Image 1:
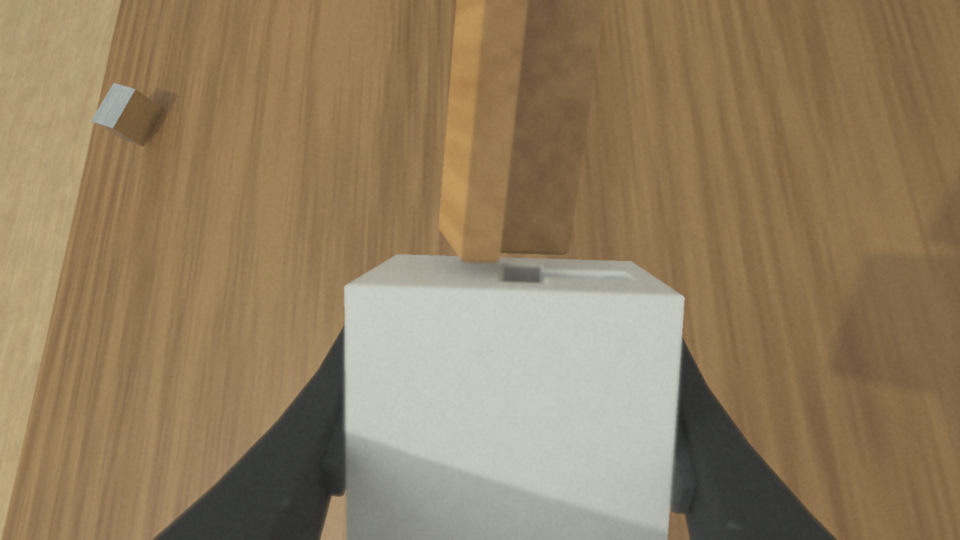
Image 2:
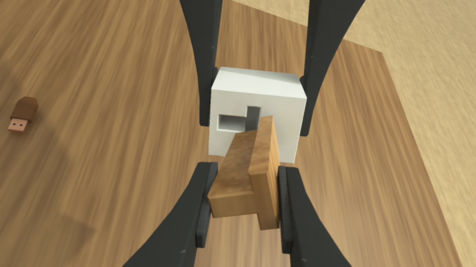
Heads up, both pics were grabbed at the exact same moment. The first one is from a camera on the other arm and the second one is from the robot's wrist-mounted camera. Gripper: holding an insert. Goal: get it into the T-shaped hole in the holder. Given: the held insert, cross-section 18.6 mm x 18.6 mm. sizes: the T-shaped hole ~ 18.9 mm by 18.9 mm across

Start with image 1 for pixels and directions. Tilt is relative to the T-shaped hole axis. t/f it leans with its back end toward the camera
true

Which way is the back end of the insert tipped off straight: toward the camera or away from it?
The back end is tipped toward the camera.

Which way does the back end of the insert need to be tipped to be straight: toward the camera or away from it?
The back end needs to be tipped away from the camera.

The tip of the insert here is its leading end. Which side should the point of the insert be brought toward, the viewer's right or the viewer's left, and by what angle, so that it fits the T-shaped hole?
The viewer's right, 5.1°

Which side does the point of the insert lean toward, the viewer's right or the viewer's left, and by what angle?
The viewer's left, 5.1°

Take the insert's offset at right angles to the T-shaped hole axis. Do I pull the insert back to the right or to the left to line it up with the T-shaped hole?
right

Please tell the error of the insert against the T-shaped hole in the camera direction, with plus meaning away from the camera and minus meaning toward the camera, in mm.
+4 mm

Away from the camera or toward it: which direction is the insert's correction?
Toward the camera.
